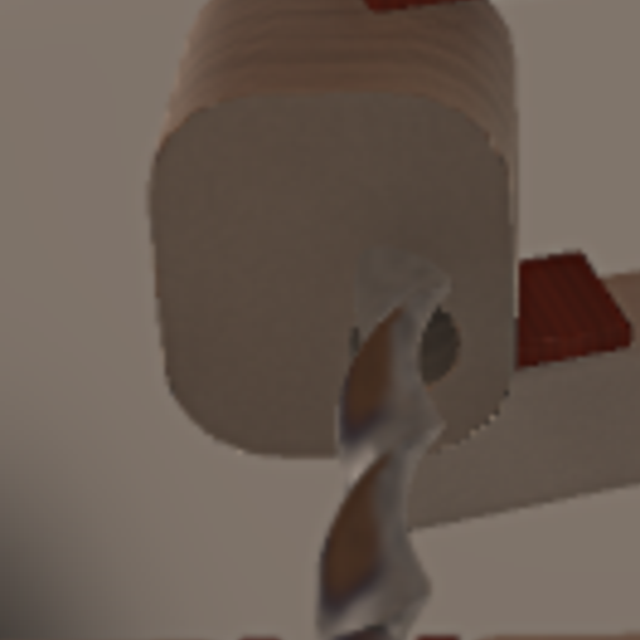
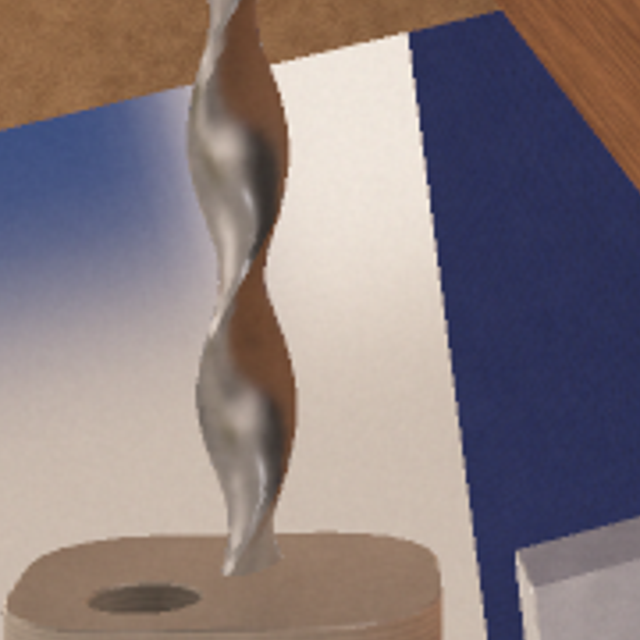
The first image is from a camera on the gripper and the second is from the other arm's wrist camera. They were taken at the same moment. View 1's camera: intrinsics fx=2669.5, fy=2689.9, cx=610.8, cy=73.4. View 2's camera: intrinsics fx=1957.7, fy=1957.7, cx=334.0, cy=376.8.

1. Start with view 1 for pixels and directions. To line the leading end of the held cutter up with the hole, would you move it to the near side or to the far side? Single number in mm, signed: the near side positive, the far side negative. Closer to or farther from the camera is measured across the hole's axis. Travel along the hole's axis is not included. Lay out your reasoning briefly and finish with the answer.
View 1: leading end at (404, 270), hole at (405, 345)
View 2: leading end at (252, 564), hole at (144, 597)
Let g be the gap along the axis, d the offset away from view 1's camera, and s the offset to the right in view 1
s ≈ -0.6 mm
In view 1 it looks -4.9 mm out along the axis: 0.53 g + 0.85 d = -4.9
In view 2 it looks 1.7 mm out along the axis: 0.96 g + 0.07 d - 0.26 s = 1.7
Solving: g = 2.1 mm, d = -7.1 mm
Final answer: -7.1
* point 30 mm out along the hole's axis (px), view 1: (380, 621)
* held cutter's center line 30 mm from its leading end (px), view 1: (378, 542)
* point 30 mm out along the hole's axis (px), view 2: (123, 132)
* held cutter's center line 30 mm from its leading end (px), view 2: (236, 95)
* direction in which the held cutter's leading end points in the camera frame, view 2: [0.03, 0.99, 0.16]
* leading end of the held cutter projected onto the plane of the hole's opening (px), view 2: (253, 596)
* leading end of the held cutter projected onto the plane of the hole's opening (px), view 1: (406, 254)
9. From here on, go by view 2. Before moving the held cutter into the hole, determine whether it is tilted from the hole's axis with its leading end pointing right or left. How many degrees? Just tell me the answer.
0 deg
